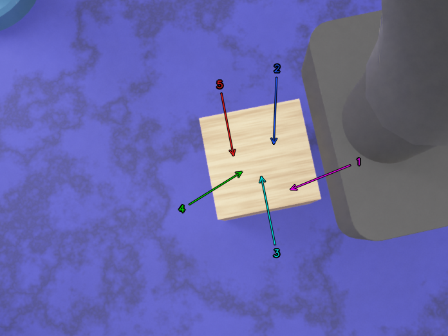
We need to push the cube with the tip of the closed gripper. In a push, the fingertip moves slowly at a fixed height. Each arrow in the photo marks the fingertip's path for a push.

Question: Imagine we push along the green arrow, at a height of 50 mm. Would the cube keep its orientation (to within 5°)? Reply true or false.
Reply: true
